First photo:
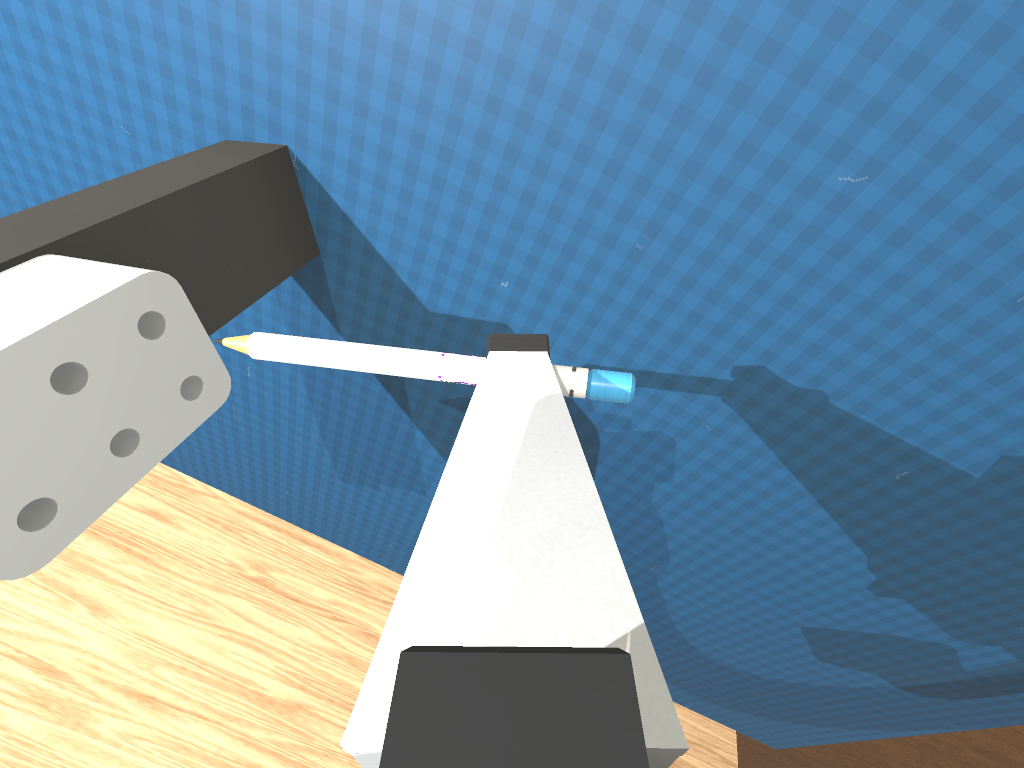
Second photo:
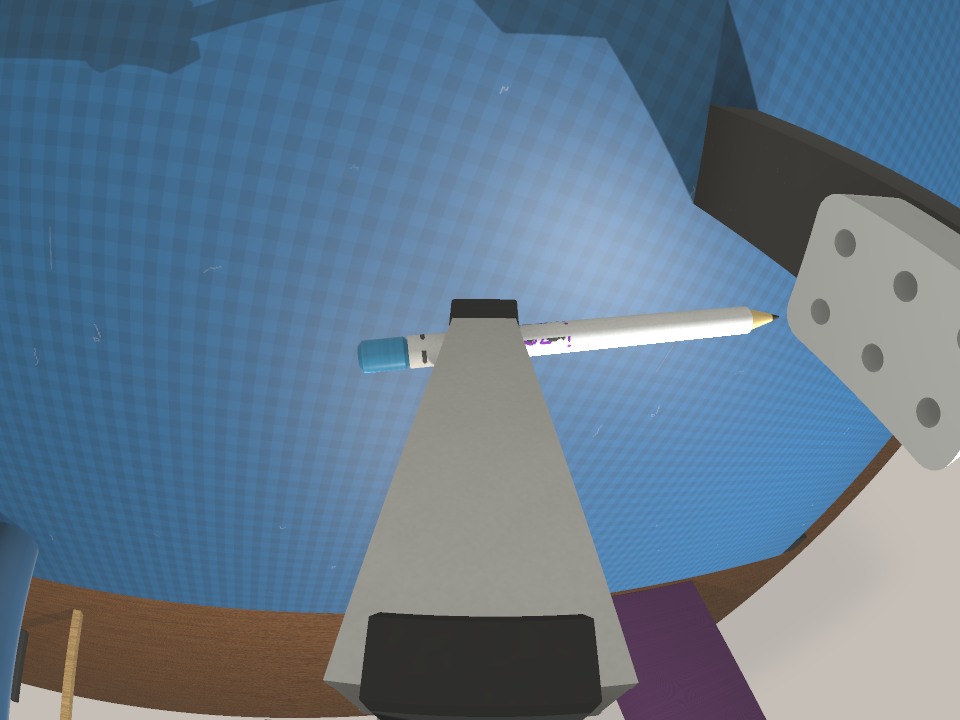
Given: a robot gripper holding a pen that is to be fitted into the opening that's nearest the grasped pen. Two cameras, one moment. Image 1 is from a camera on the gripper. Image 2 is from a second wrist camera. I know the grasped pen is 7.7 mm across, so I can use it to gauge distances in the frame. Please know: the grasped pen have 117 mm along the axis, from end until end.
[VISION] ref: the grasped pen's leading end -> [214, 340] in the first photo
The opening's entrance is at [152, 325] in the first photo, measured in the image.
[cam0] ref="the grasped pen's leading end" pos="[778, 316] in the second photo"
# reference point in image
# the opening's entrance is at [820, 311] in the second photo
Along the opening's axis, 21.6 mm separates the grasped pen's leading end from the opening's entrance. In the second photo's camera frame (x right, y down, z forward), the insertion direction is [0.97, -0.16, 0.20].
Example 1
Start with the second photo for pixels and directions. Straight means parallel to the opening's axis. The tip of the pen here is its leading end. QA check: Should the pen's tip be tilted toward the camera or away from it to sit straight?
The tip should be tilted 4° away from the camera.
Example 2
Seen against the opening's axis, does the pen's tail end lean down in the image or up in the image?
Up
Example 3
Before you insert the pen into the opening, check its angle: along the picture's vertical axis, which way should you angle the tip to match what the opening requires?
Up
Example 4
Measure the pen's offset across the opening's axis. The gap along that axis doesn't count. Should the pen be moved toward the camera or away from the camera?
away from the camera
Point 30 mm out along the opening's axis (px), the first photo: [238, 342]
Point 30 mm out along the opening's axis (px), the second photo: [757, 323]
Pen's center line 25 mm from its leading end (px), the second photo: [711, 323]
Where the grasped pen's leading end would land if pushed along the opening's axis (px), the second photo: [821, 308]
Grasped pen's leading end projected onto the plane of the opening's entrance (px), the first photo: [154, 329]
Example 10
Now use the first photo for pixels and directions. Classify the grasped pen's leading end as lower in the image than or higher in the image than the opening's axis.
Lower
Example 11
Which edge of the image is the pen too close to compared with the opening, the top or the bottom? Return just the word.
bottom
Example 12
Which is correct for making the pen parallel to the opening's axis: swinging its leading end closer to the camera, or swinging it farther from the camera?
Farther
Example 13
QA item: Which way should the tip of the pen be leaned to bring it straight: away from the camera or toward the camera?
The tip should be leaned 4° away from the camera.
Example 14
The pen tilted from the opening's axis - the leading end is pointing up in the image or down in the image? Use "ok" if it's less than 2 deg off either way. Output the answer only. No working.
Down
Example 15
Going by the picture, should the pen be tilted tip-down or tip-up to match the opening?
tip-up
